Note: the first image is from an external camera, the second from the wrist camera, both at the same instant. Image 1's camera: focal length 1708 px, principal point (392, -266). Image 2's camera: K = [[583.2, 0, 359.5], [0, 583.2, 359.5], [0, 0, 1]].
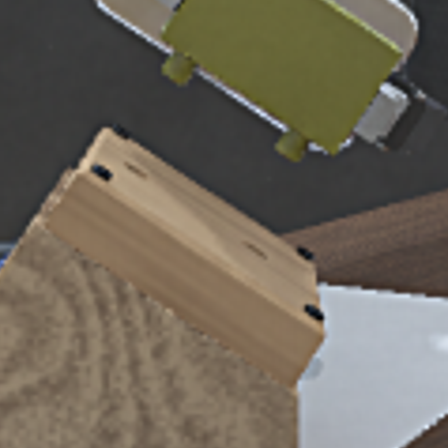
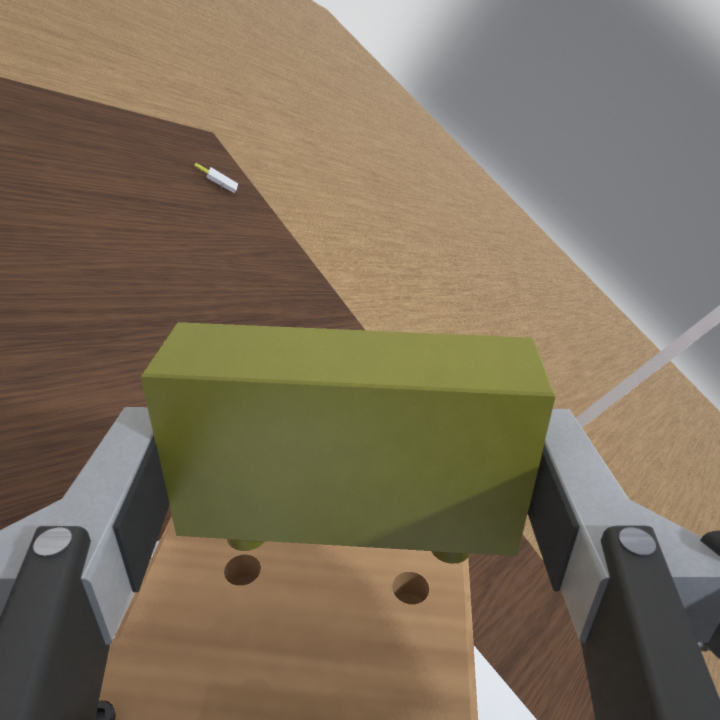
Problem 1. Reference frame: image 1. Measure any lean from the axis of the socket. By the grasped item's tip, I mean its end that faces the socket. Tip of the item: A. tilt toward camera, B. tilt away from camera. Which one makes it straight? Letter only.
A

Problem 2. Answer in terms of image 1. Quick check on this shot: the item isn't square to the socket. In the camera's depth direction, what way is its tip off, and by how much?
Away from the camera, 2°

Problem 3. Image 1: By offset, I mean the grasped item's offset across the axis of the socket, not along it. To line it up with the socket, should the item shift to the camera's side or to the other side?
the camera's side

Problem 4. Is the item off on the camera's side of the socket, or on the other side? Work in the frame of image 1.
the other side

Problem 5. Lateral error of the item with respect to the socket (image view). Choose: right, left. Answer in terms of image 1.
Left

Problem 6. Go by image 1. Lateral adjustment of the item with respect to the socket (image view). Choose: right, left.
Right
